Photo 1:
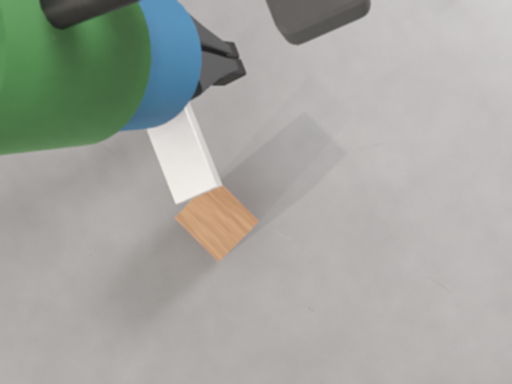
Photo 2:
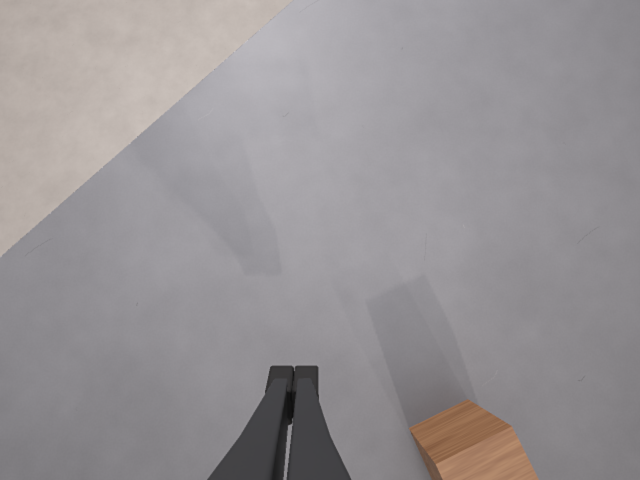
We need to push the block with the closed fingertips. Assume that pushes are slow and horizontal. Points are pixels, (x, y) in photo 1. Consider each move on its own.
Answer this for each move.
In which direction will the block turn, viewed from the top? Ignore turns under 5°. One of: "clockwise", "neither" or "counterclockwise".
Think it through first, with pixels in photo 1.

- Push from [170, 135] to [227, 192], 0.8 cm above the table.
Center of mass: [218, 219]
Looking along the push, its line passes 1.5 cm left of the center of mass.
Pushing on the left turns it clockwise.
Answer: clockwise

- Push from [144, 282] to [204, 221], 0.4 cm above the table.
Center of mass: [218, 219]
Looking along the push, its line passes 0.6 cm left of the center of mass.
Pushing on the left turns it clockwise.
Answer: clockwise

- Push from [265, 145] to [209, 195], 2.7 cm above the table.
Center of mass: [218, 219]
Looking along the push, its line passes 1.4 cm right of the center of mass.
Pushing on the right turns it counterclockwise.
Answer: counterclockwise

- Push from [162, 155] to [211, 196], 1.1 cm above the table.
Center of mass: [218, 219]
Looking along the push, its line passes 0.7 cm left of the center of mass.
Pushing on the left turns it clockwise.
Answer: clockwise

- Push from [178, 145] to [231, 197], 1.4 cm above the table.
Center of mass: [218, 219]
Looking along the push, its line passes 1.4 cm left of the center of mass.
Pushing on the left turns it clockwise.
Answer: clockwise
